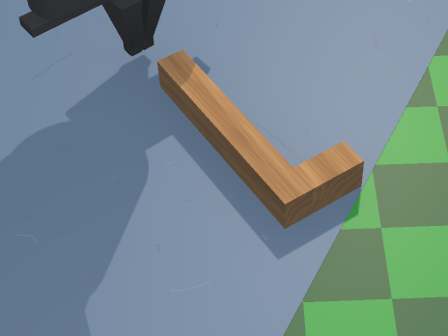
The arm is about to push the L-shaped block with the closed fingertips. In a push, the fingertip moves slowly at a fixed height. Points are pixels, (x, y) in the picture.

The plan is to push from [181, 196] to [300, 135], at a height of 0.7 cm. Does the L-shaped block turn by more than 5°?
Yes

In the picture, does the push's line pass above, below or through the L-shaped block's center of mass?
Below it

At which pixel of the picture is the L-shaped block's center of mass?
[250, 142]

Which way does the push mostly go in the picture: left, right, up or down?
right
